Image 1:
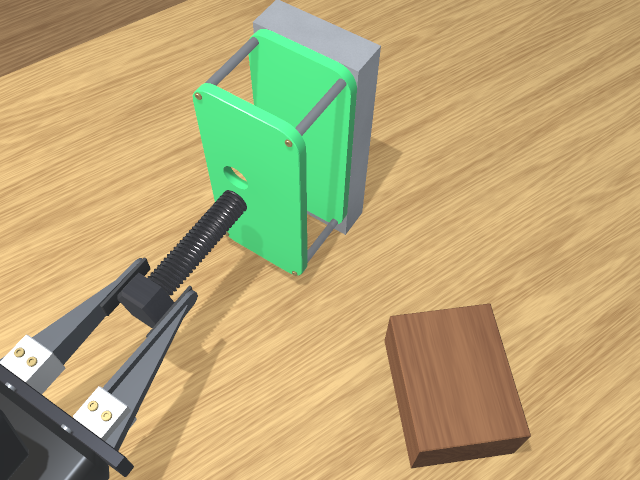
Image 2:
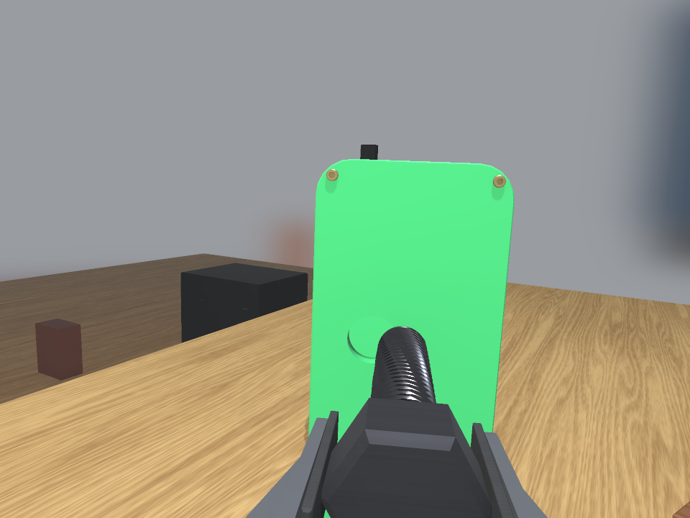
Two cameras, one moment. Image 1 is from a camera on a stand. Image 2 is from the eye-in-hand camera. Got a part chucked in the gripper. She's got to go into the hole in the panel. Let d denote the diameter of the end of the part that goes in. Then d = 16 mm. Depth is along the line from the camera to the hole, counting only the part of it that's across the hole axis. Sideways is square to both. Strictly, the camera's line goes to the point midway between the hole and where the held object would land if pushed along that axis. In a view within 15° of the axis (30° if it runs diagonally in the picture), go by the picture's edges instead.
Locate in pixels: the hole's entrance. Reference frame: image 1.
(235, 177)
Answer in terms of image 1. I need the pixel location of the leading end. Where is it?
(236, 200)
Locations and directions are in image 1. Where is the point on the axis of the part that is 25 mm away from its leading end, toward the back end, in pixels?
(207, 232)
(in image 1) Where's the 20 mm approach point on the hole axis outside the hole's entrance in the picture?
(213, 202)
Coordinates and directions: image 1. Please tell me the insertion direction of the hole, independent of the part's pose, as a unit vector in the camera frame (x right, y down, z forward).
[0.55, -0.71, 0.44]
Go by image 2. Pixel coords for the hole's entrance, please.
(371, 339)
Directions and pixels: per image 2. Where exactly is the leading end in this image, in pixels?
(401, 348)
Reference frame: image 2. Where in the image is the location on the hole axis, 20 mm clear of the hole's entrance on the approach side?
(368, 359)
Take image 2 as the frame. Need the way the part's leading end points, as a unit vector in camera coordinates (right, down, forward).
[0.10, -0.16, 0.98]
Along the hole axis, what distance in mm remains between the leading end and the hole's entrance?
12.8 mm
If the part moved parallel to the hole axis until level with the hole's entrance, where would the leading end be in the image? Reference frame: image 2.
(401, 337)
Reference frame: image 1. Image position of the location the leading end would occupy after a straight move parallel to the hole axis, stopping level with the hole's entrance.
(250, 184)
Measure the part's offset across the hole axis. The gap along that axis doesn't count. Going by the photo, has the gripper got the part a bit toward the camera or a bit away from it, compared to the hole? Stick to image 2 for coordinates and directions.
A bit toward the camera, 1.8 mm.
